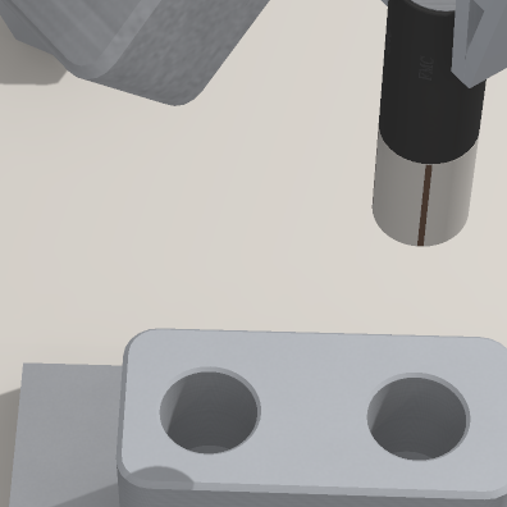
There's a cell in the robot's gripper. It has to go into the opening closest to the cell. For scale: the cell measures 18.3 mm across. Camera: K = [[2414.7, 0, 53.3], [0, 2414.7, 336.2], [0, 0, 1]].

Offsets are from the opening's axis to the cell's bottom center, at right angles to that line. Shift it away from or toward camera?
Toward

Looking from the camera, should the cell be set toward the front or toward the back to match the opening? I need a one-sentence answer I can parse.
It should be set toward the front.

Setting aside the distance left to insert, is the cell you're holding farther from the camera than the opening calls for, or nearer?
Farther

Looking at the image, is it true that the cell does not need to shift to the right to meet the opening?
No

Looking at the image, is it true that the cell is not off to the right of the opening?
Yes

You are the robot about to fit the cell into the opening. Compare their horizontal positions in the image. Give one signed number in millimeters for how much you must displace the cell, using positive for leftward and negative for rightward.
-3.9 mm
